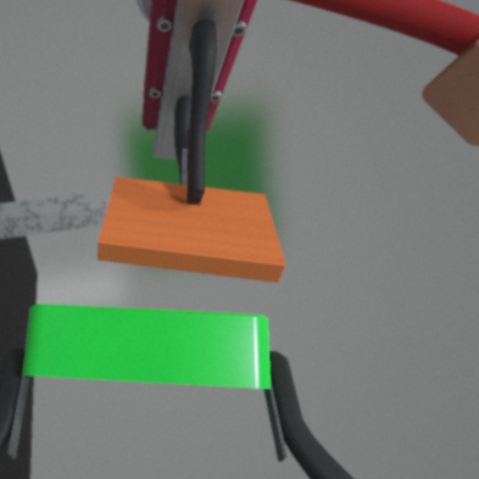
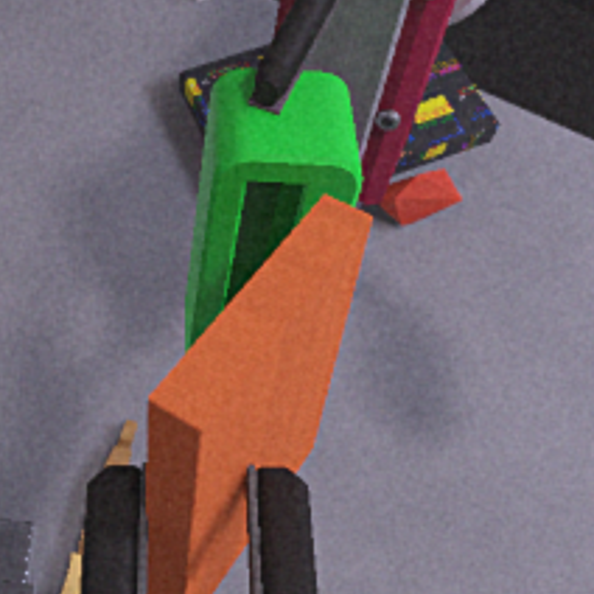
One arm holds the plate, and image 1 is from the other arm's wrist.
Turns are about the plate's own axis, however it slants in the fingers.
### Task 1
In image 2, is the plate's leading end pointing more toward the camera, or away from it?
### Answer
away
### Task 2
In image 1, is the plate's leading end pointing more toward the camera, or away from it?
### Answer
toward
